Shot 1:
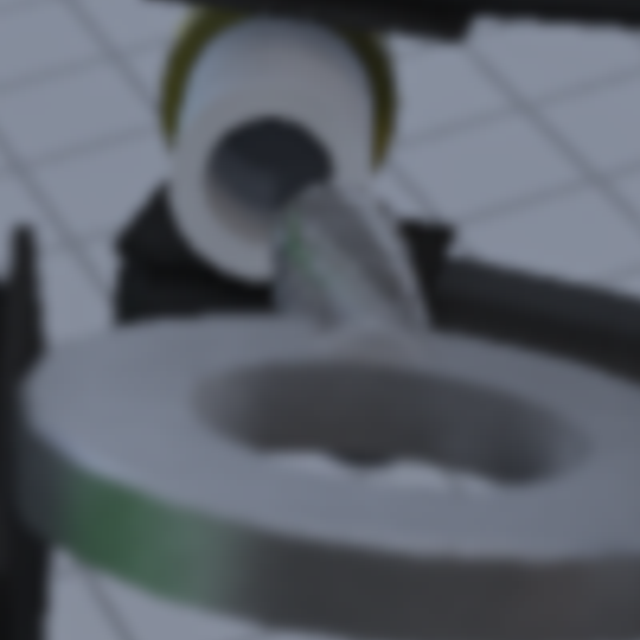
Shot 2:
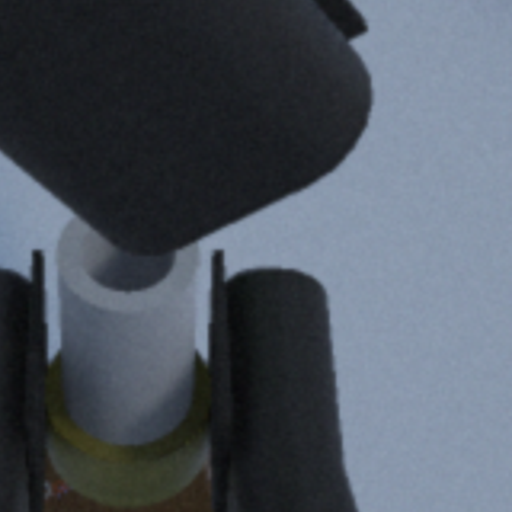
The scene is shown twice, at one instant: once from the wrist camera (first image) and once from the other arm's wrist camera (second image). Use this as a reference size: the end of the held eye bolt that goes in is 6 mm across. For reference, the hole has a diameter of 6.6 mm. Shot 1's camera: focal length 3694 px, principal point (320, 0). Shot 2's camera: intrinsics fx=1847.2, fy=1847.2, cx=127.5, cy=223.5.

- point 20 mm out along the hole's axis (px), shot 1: (257, 290)
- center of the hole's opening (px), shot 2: (127, 252)
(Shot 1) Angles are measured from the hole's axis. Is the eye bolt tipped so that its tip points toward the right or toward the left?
Its tip points toward the left.
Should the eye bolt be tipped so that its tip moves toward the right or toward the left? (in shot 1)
Its tip should move toward the right.
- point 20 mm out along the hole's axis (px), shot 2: (127, 51)
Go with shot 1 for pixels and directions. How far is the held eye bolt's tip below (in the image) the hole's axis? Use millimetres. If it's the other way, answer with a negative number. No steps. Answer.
-1.0
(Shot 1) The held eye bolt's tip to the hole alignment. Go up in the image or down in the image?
down
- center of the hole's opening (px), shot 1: (269, 181)
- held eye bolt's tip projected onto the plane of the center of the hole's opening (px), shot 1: (339, 161)
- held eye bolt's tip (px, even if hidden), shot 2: (151, 134)
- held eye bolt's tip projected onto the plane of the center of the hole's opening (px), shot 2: (149, 291)
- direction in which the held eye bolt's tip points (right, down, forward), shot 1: [-0.05, -0.18, 0.98]
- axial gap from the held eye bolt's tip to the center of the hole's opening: 16.3 mm
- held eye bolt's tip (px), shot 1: (336, 245)
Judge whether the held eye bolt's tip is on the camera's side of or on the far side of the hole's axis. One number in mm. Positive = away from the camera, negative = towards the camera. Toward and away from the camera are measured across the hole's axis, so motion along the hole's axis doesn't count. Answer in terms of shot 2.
-3.2
